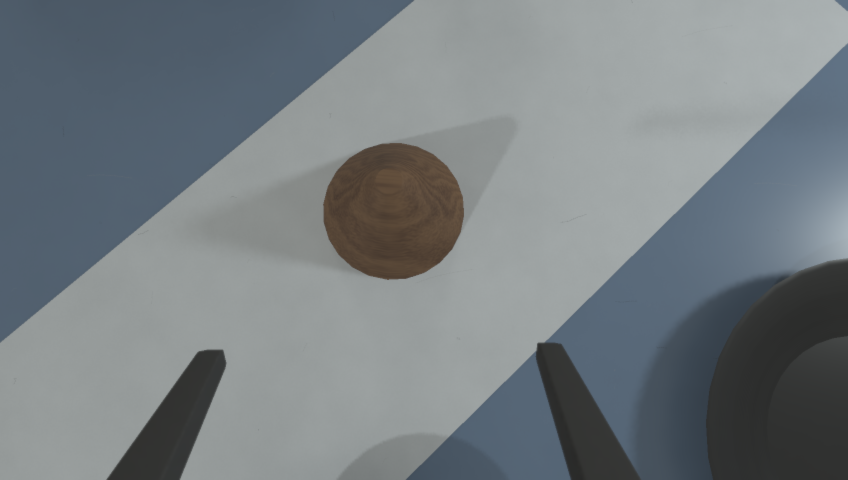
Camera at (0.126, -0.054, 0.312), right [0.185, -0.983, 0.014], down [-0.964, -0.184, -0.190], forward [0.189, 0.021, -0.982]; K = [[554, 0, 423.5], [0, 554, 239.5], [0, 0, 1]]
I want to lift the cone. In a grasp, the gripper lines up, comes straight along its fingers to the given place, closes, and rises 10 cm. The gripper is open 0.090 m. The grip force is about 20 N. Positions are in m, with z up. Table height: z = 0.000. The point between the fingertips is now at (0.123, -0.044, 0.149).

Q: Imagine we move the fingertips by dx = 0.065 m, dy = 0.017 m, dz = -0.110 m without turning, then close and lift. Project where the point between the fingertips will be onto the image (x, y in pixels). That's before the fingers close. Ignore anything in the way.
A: (388, 216)

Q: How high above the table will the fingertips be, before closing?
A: 0.039 m

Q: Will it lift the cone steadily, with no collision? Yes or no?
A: No

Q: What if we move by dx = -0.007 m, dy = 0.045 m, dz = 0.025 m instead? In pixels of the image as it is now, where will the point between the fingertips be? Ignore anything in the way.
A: (192, 347)

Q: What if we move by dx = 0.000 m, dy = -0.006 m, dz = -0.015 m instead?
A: (403, 356)

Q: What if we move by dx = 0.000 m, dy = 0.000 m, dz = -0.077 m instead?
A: (392, 351)

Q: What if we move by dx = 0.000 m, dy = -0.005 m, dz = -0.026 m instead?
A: (400, 355)
